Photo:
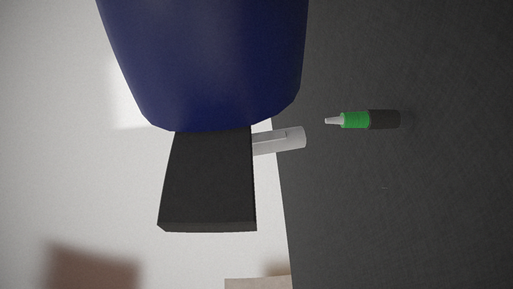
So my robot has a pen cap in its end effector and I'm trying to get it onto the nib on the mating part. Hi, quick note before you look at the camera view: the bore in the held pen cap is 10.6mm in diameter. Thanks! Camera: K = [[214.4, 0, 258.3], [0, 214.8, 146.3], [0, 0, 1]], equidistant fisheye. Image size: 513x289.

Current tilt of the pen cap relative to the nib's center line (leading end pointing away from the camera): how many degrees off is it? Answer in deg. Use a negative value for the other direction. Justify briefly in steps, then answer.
If it were straight, the pen cap would be seen about 77° from end-on
It's seen about 72° from end-on
Its rear end leans 77 - 72 = 5° toward the camera, so its leading end points away from the camera
Answer: +5
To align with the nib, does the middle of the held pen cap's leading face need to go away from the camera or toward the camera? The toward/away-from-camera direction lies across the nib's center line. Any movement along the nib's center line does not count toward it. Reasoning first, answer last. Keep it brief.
Leading end at (302, 136), nib at (325, 120)
Gap along the axis ≈ 11.9 mm
Pushed straight on, it lands at (321, 135)
Its miss has a component of 4.9 px away from the camera
Scale that way ≈ 0.54 px/mm
Offset = 4.9 / 0.54 = 9.1 mm
Answer: Toward
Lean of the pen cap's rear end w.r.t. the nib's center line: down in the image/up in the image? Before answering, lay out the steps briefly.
Leading end at (302, 136)
20 mm back along its center line: (270, 142)
If it were straight, that would be at (269, 138)
The difference has a component of 3.3 px down in the image
At about 1.72 px/mm, that's 3.3 / 1.72 = 1.9 mm
Its rear end leans asin(1.9 / 20) = 5° that way, so its leading end points up in the image
Answer: Down
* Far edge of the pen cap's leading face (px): (299, 136)
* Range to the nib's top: 12.3 cm
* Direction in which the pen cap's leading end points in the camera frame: [0.98, -0.16, 0.11]
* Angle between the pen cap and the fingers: 90 degrees
